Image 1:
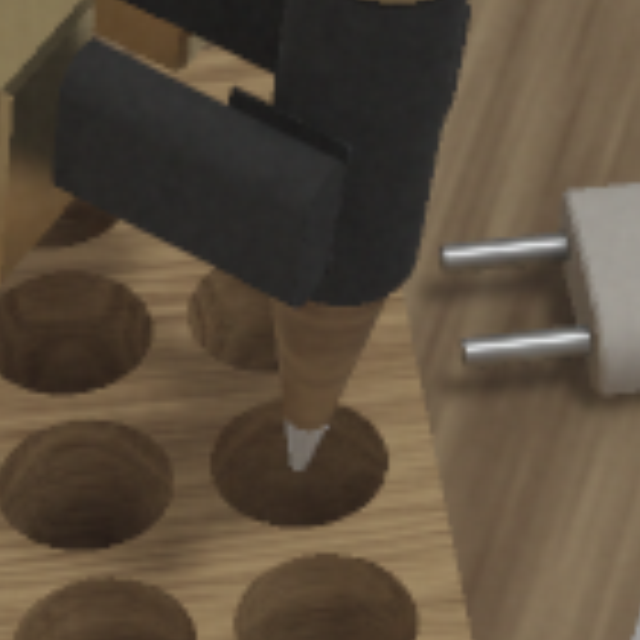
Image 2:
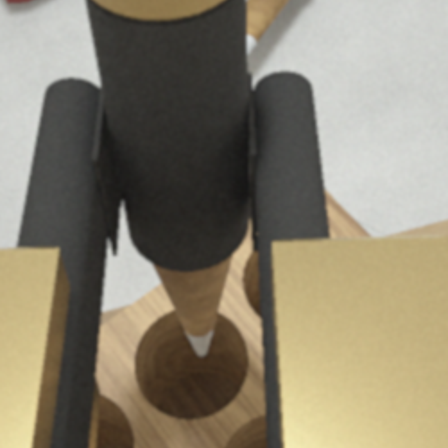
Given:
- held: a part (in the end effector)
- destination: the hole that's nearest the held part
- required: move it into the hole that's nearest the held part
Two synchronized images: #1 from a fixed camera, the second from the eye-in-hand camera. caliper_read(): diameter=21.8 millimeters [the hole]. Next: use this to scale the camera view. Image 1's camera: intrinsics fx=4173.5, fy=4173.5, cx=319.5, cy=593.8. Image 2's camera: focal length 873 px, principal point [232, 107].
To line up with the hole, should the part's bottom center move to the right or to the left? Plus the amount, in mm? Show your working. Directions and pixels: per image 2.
Bottom at [201, 351], hole at [191, 361]
Gap along the axis ≈ 1.9 mm
Pushed straight in, it lands at [202, 354]
Its miss has a component of 11.9 px to the right
Scale that way ≈ 5.3 px/mm
Offset = 11.9 / 5.3 = 2.2 mm
Final answer: 2.2 mm left

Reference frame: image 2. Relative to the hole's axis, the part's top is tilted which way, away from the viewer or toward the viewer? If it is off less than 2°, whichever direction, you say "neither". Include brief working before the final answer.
If it were straight, the part would be seen about 20° from end-on
It's seen about 28° from end-on
Its top leans 28 - 20 = 8° away from the viewer, so its bottom points toward the viewer
Final answer: Away

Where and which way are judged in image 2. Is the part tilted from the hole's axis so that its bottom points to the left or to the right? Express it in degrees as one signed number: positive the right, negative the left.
-2

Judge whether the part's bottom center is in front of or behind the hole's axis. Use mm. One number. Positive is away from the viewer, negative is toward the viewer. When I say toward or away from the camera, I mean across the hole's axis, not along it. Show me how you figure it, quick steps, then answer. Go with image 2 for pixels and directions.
Image 2: bottom at [201, 351], hole at [191, 361]
Image 1: bottom at [298, 465], hole at [299, 461]
Let g be the gap along the axis, d the offset away from image 2's camera, and s the offset to the right in image 2
s ≈ 2.2 mm
In image 2 it looks 1.3 mm out along the axis: 0.33 g + 0.94 d - 0.02 s = 1.3
In image 1 it looks -0.4 mm out along the axis: 0.68 g - 0.25 d - 0.69 s = -0.4
Solving: g = 1.9 mm, d = 0.8 mm
Final answer: 0.8

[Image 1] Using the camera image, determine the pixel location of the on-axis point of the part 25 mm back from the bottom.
[320, 333]

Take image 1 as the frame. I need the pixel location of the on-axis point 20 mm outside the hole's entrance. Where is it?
[295, 346]

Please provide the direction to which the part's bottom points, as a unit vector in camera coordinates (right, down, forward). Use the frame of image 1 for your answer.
[-0.11, 0.59, 0.80]

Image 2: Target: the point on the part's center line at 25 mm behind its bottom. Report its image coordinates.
[194, 278]

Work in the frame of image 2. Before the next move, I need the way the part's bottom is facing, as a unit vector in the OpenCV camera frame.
[0.02, 0.69, 0.72]

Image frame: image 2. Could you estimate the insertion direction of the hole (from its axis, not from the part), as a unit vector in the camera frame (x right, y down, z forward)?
[0.03, 0.57, 0.82]

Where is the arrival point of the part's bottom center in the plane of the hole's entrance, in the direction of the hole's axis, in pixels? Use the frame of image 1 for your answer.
[298, 476]
